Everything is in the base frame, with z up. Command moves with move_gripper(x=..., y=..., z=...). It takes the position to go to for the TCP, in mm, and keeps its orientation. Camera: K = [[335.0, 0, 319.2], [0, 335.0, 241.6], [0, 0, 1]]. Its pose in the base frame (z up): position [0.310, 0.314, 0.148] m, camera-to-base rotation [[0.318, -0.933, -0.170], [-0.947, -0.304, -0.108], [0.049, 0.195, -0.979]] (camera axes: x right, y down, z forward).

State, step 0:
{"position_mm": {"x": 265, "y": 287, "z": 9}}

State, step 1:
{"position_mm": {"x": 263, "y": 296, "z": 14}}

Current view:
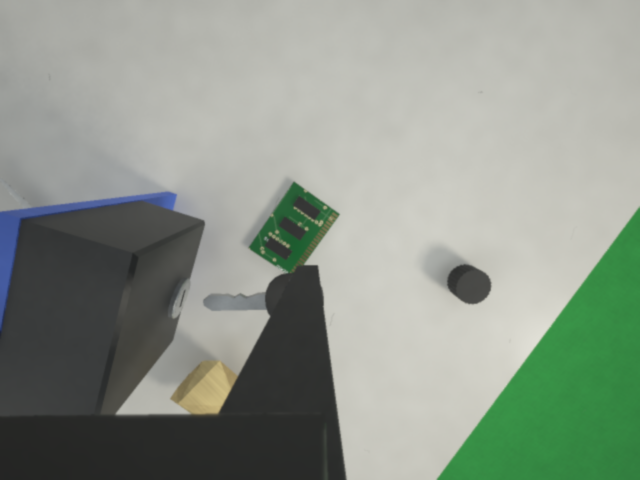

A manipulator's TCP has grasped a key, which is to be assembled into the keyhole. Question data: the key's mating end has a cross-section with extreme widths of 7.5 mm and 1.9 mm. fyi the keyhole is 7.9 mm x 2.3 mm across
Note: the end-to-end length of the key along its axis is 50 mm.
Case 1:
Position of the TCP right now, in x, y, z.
{"x": 263, "y": 296, "z": 14}
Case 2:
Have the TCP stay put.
move_gripper(x=263, y=296, z=14)
